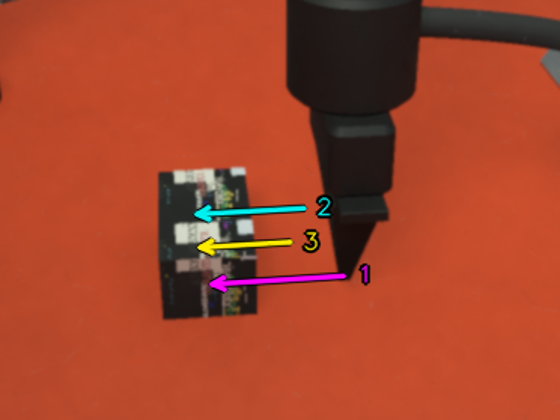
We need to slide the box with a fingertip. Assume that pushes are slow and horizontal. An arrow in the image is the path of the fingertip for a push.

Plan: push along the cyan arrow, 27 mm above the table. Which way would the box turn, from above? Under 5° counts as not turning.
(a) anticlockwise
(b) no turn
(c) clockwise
a
